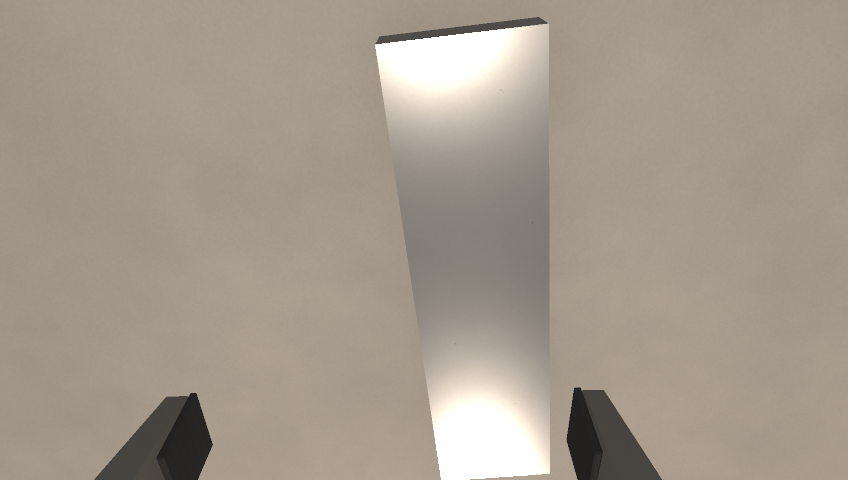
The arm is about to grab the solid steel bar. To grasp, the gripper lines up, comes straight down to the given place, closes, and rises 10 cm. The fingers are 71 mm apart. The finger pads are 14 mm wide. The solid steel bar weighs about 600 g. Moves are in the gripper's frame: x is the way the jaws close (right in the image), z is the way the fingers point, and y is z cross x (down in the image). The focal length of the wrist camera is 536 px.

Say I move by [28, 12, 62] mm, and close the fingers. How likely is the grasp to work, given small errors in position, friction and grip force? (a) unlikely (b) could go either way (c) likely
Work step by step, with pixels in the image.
Open fingertips: [377, 287] and [609, 283]
Their height above the table: 6 mm
Way in: clear.
The fingers overlap it by 7 mm from their tips.
Width at the pads: 40 mm
Once gripped, the pads press on it head-on.
Weight: about 600 g
Center of mass: [480, 295], 4 mm horizontally from the middle of where it's gripped
The pads can hold that.
Answer: c
